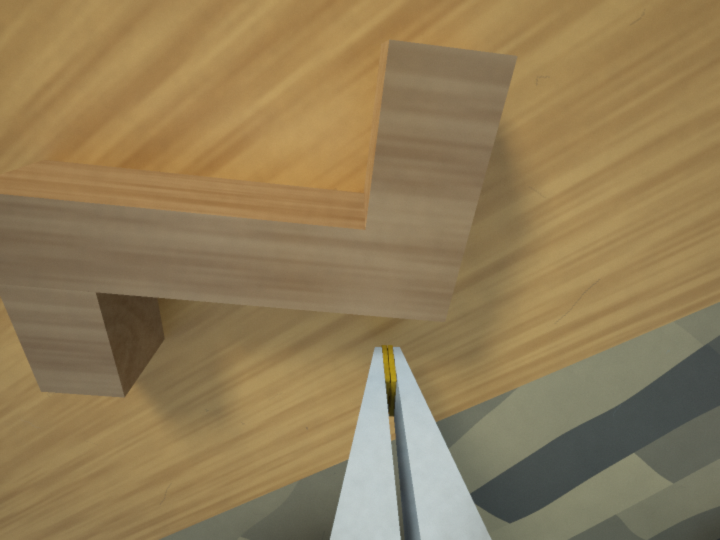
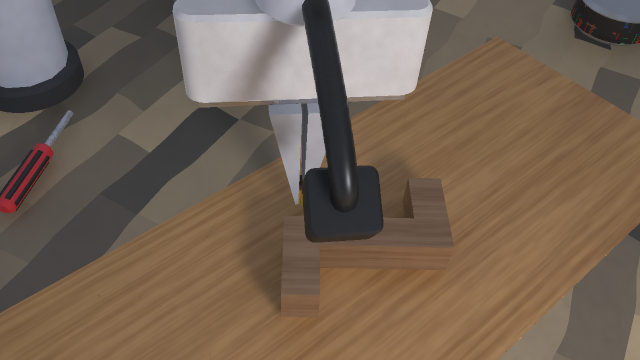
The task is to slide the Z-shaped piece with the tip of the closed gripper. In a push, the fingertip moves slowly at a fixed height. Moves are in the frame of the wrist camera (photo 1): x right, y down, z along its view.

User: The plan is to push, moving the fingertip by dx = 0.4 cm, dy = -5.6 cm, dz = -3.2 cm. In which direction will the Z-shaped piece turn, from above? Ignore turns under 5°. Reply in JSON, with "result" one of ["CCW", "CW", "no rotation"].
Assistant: {"result": "CCW"}

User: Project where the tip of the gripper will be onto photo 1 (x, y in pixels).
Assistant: [408, 174]

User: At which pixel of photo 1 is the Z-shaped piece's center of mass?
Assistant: [239, 238]

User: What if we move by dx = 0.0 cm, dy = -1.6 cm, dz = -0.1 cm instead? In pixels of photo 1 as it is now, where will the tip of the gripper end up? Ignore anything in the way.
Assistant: [386, 315]

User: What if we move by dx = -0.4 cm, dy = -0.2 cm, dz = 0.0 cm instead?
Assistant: [374, 355]
